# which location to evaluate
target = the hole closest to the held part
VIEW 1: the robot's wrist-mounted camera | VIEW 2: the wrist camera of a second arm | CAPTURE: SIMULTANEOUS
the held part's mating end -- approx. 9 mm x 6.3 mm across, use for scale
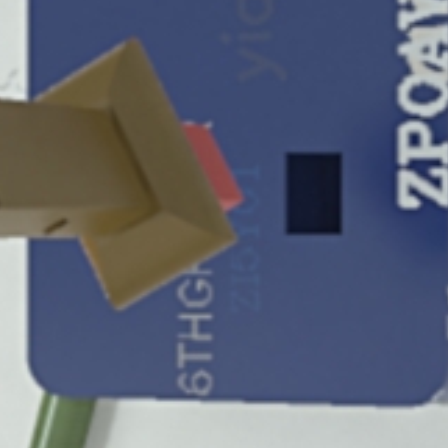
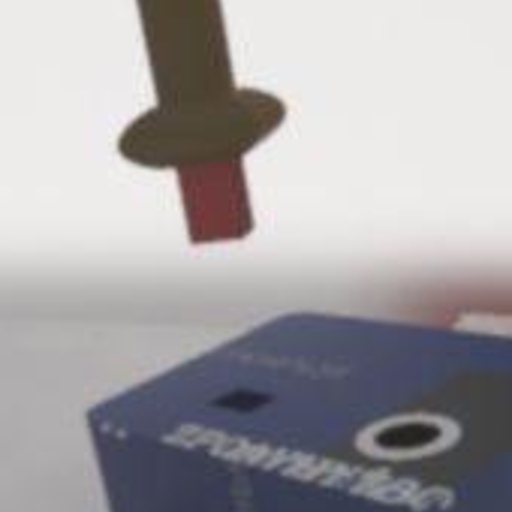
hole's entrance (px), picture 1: [313, 193]
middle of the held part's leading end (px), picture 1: [203, 177]
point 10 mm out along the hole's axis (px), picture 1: [279, 192]
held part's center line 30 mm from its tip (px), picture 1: [56, 170]
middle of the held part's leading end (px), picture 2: [223, 237]
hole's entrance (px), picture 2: [242, 400]
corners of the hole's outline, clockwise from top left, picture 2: [206, 404], [237, 388], [279, 396], [247, 413]
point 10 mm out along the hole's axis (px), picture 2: [231, 344]
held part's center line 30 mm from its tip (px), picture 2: [185, 36]
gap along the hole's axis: 27.4 mm
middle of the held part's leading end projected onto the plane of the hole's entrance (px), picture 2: [253, 399]
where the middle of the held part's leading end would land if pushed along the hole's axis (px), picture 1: [304, 182]
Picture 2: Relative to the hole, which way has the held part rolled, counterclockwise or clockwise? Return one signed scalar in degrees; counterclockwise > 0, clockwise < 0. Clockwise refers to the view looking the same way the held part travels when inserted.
28
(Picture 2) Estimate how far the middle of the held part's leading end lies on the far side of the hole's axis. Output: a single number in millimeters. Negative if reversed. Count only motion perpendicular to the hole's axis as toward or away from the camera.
-0.3
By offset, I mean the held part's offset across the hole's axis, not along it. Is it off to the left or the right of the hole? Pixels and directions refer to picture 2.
right
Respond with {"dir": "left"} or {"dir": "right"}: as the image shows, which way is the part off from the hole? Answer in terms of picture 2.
{"dir": "right"}
